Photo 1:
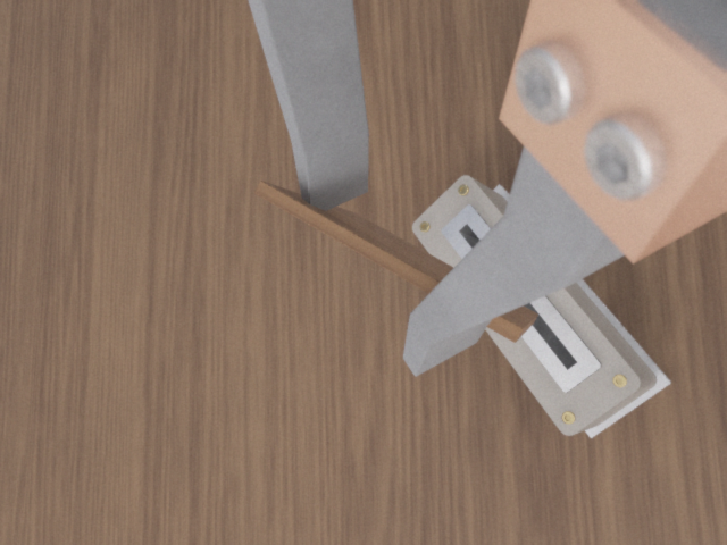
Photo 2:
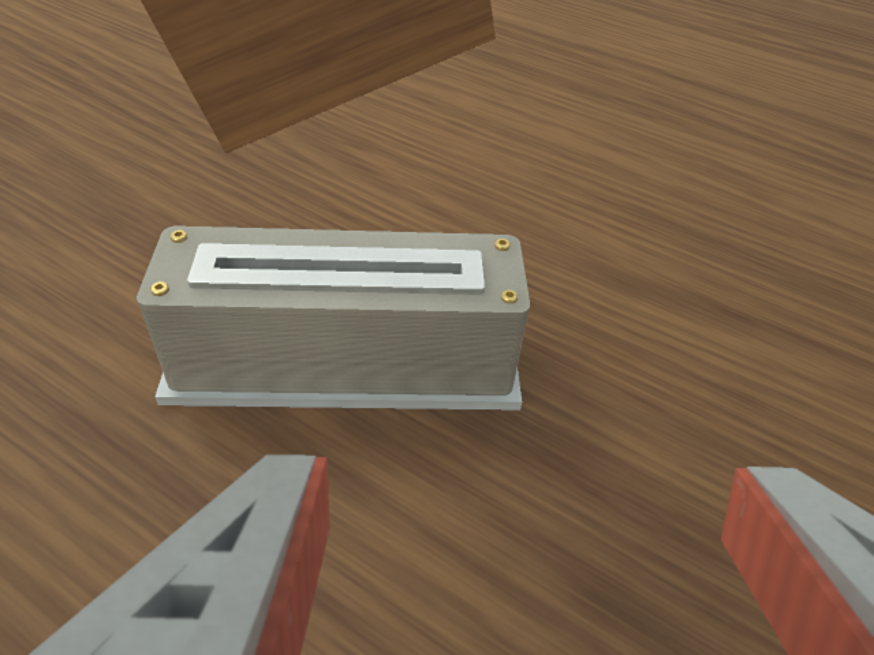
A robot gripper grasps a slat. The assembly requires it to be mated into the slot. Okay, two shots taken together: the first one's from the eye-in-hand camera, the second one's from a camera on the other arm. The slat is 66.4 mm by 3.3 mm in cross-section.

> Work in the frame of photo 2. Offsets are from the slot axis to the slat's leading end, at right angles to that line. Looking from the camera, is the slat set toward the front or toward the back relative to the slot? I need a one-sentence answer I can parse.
It is set toward the back.

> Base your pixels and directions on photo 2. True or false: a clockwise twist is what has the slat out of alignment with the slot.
False

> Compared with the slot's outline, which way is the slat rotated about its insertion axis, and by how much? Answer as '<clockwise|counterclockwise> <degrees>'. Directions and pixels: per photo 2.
counterclockwise 21

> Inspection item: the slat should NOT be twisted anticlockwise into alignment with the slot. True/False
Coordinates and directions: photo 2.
True

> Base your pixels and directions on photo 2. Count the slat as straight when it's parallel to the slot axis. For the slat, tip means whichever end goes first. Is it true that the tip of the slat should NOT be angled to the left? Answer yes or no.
no

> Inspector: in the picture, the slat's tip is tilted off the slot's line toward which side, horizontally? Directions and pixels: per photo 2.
Right

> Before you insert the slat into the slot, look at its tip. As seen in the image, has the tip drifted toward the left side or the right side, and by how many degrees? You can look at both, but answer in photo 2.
The right side, 15 degrees

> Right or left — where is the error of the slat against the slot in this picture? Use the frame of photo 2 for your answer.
Right

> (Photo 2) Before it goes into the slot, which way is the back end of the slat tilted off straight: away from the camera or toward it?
The back end is tilted 7° toward the camera.

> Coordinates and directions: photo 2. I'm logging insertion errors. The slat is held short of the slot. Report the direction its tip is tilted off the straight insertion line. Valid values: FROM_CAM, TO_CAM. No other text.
FROM_CAM

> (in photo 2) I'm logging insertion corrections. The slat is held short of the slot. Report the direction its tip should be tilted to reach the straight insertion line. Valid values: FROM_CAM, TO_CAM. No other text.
TO_CAM

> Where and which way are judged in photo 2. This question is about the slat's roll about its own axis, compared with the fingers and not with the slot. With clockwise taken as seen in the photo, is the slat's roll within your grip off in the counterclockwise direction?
Yes
